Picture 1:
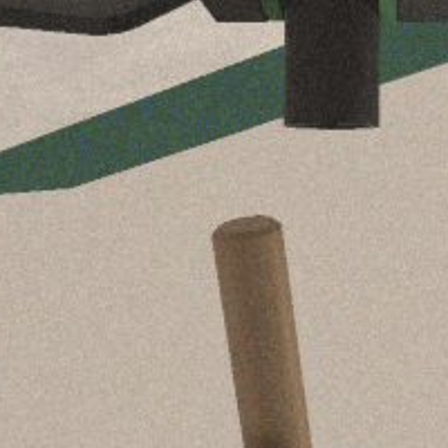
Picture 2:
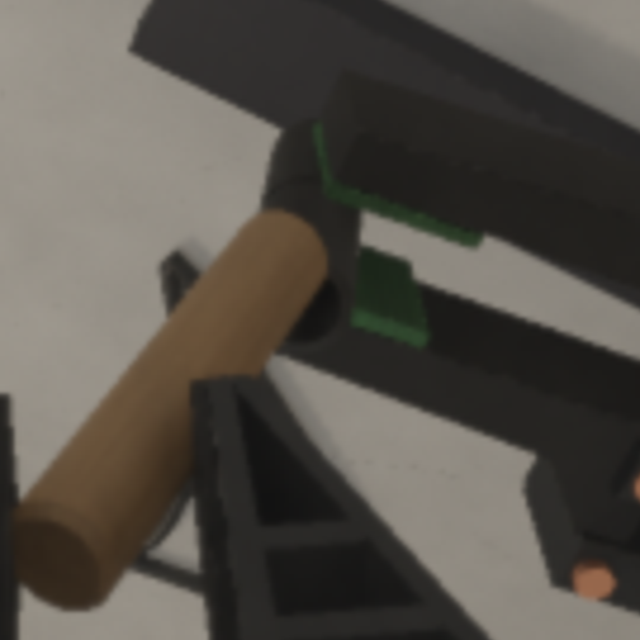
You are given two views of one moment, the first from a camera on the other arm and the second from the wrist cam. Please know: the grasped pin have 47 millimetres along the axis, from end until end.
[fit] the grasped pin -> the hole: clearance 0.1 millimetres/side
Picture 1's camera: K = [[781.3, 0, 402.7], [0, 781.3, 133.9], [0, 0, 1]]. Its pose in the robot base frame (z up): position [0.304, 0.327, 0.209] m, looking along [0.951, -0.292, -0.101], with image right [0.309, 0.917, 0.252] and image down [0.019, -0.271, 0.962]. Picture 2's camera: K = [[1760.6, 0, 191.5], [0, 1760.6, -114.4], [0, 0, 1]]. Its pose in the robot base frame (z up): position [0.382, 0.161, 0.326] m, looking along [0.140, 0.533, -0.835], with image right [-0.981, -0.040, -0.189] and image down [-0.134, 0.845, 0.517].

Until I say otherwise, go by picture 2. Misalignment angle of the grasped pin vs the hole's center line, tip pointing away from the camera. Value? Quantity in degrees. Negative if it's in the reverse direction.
-2
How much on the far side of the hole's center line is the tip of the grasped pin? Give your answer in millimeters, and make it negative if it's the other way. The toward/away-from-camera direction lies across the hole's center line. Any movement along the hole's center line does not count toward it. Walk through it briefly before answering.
Picture 2: tip at x=284, y=250, hole at x=296, y=303
Picture 1: tip at x=245, y=223, hole at x=332, y=126
Let g be the gap along the axis, d the offset away from picture 2's camera, and s the offset to the right in picture 2
s ≈ -2.0 mm
In picture 2 it looks -4.5 mm out along the axis: 0.51 g + 0.86 d + 0.01 s = -4.5
In picture 1 it looks 12.4 mm out along the axis: 1.0 g - 0.02 d - 0.07 s = 12.4
Solving: g = 12.0 mm, d = -12.3 mm
Final answer: -12.3
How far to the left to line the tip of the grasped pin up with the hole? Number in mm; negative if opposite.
-2.0
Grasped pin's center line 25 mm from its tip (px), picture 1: x=272, y=404
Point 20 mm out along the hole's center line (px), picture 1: x=331, y=293
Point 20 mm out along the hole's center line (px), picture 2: x=279, y=417
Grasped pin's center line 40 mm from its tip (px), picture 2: x=98, y=501
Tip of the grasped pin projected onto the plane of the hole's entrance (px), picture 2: x=294, y=191
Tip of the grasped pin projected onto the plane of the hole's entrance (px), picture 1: x=247, y=129
